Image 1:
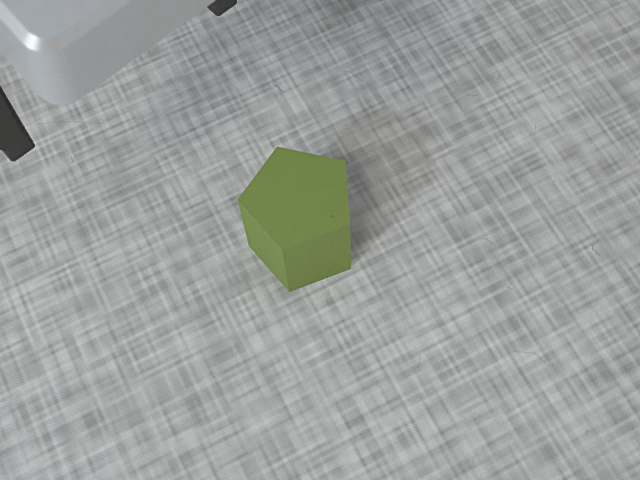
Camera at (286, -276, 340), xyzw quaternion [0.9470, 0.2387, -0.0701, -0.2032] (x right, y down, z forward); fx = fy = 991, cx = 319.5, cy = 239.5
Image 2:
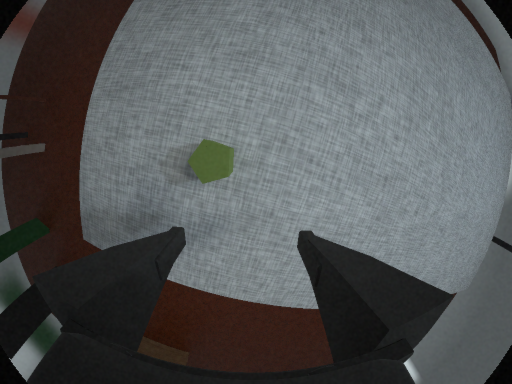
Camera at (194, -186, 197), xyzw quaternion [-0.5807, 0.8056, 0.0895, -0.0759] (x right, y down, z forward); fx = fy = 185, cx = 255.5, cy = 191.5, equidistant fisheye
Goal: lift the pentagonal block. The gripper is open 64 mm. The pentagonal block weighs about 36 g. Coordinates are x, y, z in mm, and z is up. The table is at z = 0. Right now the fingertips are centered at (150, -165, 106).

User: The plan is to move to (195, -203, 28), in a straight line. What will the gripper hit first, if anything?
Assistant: The pentagonal block

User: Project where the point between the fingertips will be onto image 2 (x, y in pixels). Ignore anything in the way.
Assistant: (269, 141)

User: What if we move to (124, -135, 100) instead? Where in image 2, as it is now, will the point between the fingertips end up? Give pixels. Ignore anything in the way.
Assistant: (212, 277)

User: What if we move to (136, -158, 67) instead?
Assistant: (241, 233)

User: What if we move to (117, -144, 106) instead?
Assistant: (228, 288)

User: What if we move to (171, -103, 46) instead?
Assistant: (174, 205)

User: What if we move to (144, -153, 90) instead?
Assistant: (228, 240)

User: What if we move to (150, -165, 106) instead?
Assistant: (241, 239)

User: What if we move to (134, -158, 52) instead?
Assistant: (243, 227)

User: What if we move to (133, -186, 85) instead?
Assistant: (280, 236)
